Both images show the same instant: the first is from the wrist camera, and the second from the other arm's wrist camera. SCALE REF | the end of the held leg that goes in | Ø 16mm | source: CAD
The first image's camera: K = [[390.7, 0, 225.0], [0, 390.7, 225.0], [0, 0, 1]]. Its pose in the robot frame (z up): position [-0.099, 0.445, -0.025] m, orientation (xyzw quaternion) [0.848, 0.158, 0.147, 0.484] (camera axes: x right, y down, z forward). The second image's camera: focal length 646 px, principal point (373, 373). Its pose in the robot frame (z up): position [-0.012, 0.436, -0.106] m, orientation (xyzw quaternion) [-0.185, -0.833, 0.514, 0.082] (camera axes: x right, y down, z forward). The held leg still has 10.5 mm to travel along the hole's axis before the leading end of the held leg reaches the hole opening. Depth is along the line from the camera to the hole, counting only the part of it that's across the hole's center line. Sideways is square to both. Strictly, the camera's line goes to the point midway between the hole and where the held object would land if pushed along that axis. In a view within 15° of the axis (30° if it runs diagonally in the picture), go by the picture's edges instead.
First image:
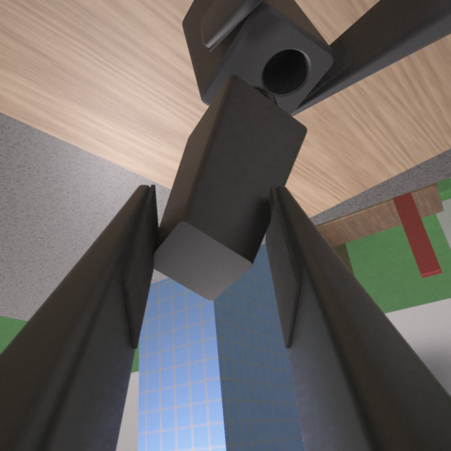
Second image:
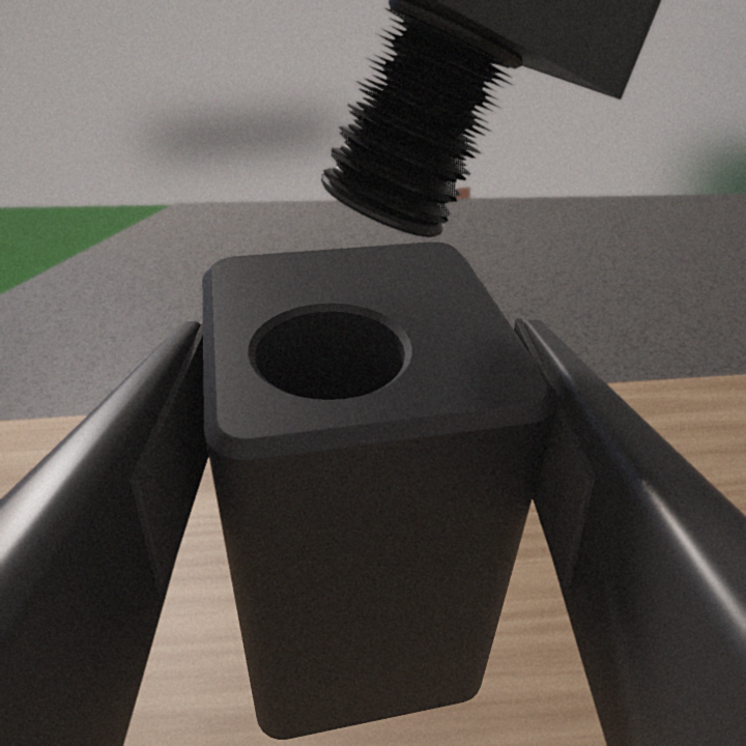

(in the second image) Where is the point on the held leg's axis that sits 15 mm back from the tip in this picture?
(436, 79)
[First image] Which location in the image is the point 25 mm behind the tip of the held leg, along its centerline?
(242, 143)
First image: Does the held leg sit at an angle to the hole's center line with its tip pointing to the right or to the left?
Right
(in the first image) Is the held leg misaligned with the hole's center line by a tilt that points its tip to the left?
No
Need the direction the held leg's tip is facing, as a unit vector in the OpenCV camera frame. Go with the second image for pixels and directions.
[-0.39, 0.82, 0.42]
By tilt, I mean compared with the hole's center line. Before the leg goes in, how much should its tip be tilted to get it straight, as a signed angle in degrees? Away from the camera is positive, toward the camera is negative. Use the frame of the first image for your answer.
-18°
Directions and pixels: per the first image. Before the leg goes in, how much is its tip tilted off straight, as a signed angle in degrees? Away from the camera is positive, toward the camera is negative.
+18°
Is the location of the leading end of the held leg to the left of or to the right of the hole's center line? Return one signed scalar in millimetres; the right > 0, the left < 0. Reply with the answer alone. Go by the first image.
-14
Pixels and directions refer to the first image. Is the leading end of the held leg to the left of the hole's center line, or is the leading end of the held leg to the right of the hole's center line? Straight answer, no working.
Left
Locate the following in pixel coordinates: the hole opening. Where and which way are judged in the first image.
(286, 73)
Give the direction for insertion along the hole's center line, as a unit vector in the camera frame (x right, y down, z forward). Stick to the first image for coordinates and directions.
[-0.18, -0.75, 0.64]
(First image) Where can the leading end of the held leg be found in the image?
(255, 107)
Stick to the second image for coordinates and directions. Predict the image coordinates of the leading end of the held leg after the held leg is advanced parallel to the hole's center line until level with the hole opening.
(377, 286)
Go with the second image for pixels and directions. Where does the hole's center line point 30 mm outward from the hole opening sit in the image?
(326, 50)
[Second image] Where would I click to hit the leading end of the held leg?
(380, 208)
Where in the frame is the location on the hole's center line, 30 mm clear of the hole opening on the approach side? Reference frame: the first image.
(314, 123)
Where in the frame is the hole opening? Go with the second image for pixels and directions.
(330, 346)
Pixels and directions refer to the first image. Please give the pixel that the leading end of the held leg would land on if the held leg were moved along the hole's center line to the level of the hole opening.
(248, 91)
